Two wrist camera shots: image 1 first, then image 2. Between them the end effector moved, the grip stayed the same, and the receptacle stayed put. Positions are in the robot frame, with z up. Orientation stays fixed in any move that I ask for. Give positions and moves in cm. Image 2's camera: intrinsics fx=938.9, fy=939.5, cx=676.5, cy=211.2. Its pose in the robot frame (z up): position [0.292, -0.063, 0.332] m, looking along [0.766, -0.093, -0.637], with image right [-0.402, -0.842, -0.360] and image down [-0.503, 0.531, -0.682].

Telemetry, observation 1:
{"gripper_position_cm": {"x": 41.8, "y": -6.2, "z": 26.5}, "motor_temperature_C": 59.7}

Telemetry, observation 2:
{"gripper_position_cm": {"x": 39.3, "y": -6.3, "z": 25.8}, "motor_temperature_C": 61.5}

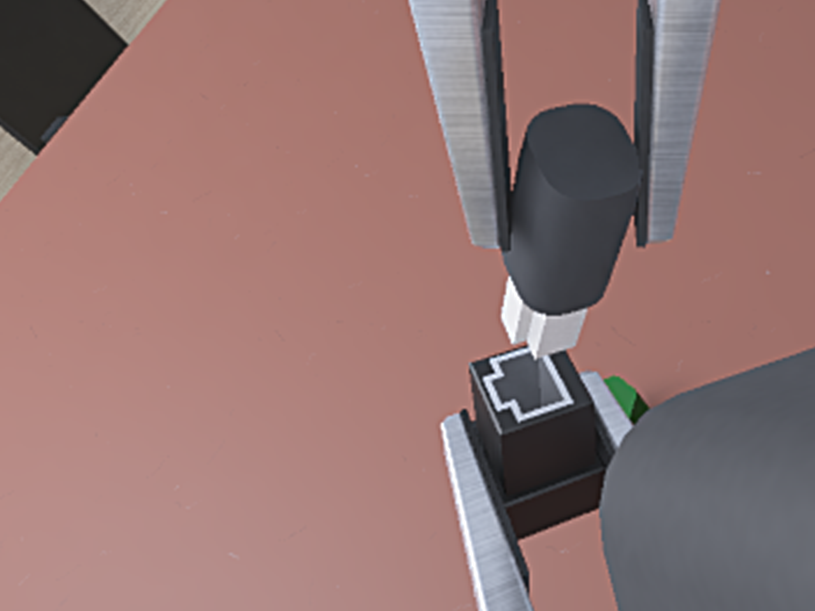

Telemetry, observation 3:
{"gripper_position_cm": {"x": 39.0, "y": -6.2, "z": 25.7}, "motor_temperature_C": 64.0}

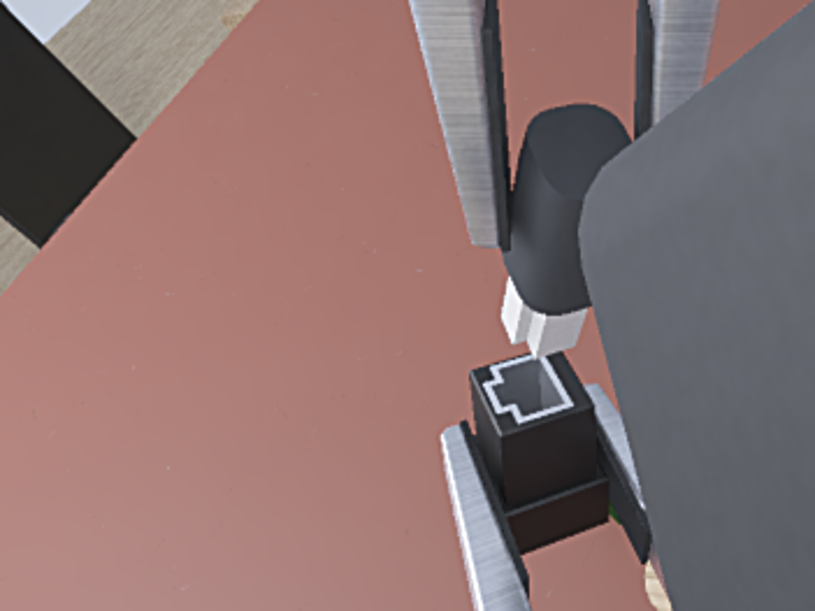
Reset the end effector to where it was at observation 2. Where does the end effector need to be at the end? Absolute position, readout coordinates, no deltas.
{"x": 39.3, "y": -6.3, "z": 25.8}
